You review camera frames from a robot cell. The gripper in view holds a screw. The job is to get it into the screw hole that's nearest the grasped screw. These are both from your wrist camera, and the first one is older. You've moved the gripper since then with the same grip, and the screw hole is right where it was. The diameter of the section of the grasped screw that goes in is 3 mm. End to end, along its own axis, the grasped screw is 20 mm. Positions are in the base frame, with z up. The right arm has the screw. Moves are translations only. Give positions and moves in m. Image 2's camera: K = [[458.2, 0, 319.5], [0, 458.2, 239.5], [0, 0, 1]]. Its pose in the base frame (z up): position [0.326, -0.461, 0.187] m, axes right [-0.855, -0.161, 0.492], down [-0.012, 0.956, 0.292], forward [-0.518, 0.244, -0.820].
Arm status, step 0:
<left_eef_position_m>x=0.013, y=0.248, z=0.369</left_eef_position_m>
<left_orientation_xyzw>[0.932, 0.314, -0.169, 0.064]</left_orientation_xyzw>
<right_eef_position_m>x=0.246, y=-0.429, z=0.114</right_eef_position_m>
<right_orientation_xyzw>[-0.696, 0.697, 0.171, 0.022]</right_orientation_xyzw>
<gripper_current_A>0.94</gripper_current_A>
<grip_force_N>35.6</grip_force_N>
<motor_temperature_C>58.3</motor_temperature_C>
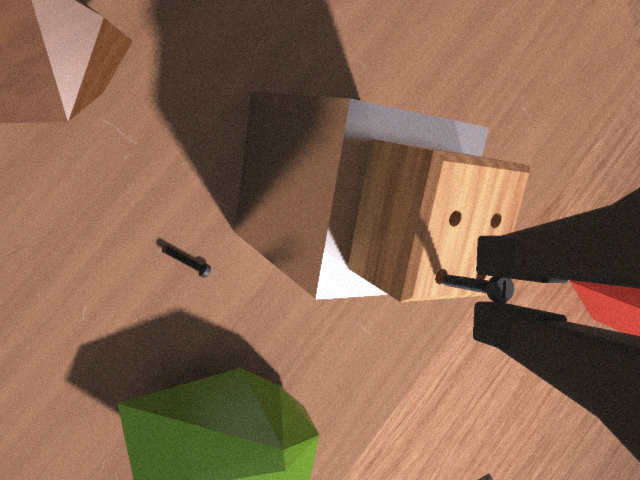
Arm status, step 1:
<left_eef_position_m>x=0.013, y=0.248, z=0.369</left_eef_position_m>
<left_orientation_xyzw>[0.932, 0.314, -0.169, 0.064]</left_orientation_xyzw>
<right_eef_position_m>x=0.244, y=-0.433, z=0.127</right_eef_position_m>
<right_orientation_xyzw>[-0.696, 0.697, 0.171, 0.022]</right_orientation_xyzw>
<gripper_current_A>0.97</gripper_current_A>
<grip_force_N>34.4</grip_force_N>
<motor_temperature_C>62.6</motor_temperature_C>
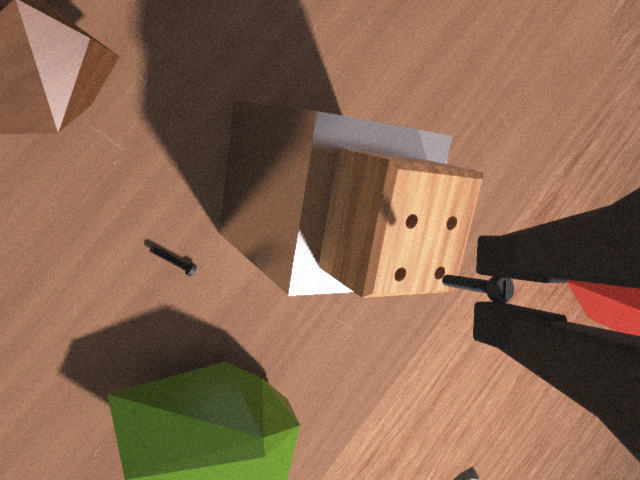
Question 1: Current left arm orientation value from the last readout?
[0.932, 0.314, -0.169, 0.064]
